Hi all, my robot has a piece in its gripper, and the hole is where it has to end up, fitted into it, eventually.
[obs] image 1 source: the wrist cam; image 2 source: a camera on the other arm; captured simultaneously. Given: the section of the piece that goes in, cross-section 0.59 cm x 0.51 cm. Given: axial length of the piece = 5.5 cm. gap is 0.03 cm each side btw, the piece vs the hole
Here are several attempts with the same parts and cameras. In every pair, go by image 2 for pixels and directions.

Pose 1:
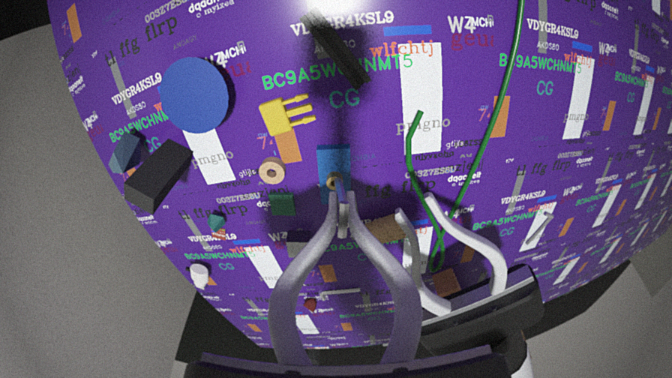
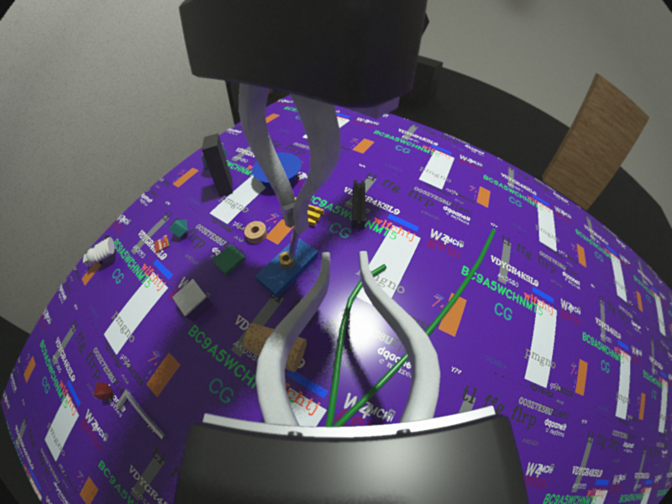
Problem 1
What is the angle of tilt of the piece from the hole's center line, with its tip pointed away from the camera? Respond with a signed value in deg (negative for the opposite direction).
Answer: -7
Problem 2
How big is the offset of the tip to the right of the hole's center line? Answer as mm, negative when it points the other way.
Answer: 4.4
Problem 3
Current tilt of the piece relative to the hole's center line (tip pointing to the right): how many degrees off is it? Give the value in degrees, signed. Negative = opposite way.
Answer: -17
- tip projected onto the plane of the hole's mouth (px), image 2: (291, 256)

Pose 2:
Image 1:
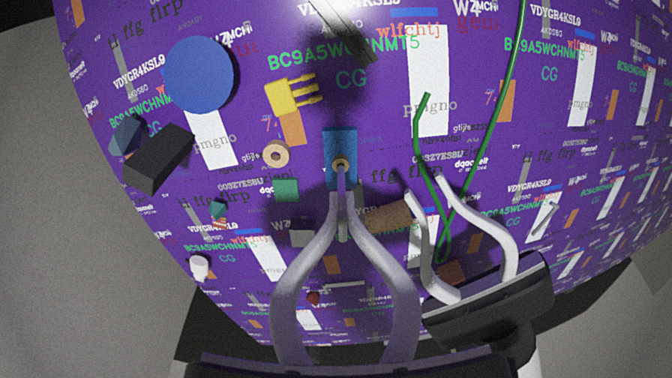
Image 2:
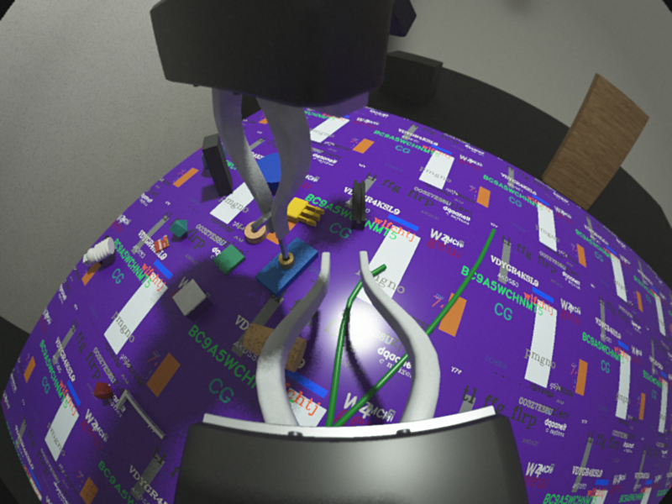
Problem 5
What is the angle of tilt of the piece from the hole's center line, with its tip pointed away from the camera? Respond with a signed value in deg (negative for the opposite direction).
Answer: 0
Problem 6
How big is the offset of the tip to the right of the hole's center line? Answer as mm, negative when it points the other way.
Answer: 0.0
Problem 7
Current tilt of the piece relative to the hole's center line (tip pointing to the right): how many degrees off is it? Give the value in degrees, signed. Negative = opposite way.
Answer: 0
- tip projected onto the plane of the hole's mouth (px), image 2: (285, 257)

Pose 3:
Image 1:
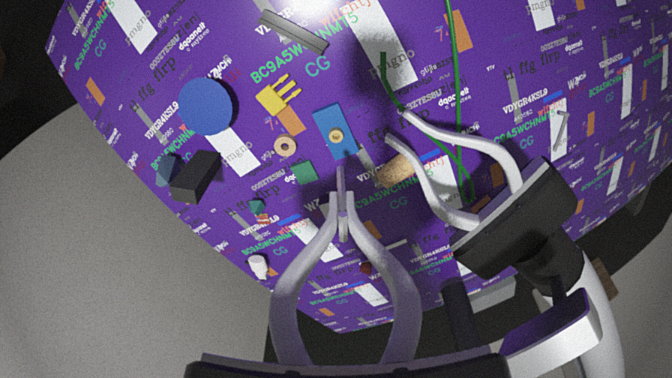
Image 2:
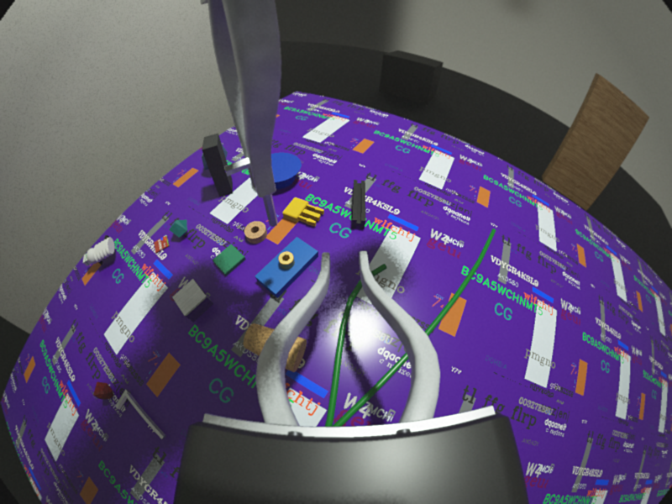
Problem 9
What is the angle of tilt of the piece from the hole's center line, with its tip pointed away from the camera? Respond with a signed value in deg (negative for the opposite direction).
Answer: 1
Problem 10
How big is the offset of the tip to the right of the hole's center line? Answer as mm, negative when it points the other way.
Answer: -2.6
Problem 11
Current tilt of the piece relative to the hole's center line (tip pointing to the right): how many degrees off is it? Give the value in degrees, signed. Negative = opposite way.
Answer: 0
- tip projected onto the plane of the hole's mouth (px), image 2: (283, 261)

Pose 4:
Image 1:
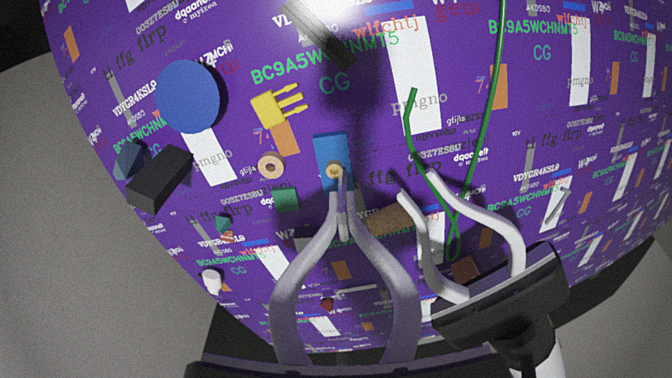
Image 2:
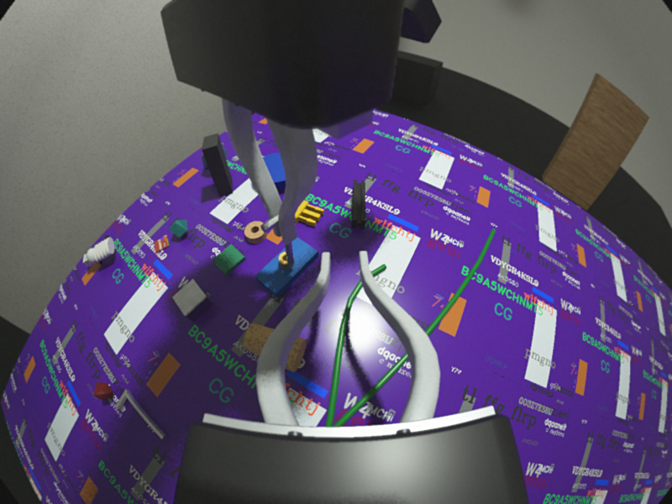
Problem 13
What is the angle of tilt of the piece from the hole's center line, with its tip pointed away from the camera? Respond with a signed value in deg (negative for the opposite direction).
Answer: -4
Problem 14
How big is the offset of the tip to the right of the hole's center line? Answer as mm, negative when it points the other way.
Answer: 2.7
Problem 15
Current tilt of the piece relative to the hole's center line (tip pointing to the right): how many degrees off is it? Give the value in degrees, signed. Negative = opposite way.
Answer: -4
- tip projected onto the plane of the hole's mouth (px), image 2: (290, 262)

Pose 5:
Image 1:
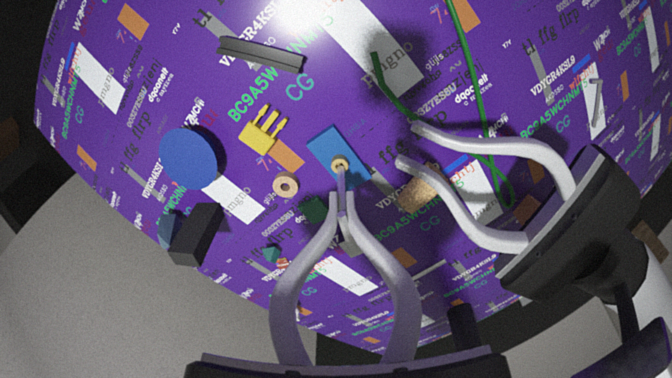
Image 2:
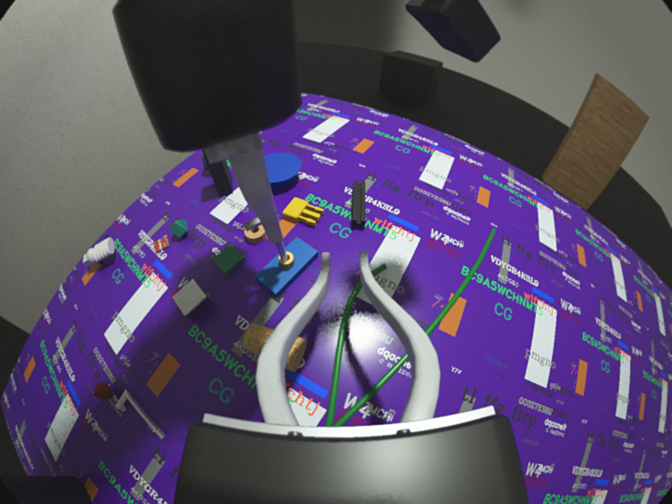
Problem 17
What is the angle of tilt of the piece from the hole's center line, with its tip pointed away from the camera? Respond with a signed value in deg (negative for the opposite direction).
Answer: 0
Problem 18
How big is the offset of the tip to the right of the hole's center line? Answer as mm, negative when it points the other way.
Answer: -1.4
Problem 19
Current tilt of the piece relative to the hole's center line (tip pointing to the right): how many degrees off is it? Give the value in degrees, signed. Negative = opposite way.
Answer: 2
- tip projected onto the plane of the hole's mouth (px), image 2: (284, 258)

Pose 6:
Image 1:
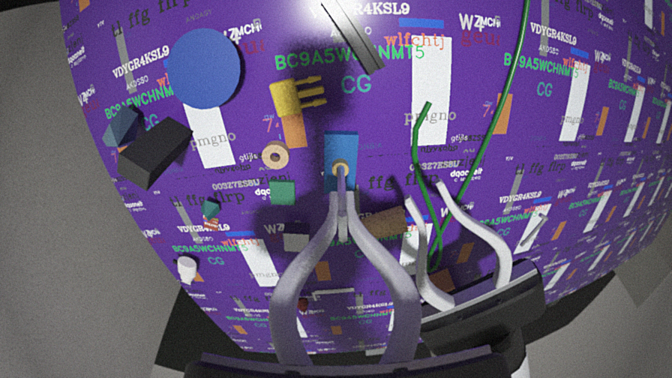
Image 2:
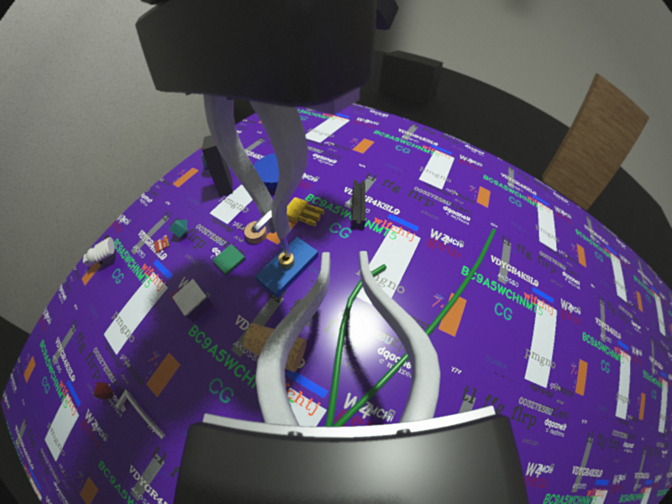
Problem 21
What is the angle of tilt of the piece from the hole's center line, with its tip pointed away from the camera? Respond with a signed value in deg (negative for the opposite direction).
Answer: 0
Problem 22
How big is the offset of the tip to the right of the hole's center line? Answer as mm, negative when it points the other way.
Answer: 2.2
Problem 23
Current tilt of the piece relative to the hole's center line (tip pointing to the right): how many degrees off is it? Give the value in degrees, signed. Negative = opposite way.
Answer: 3
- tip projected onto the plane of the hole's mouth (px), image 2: (288, 255)
